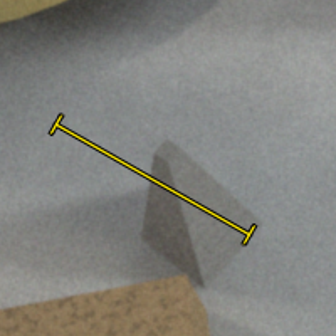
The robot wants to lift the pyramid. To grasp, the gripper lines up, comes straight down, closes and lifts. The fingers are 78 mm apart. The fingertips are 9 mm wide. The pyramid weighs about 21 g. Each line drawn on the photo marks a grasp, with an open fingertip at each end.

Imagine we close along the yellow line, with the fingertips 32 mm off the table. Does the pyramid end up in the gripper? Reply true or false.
true
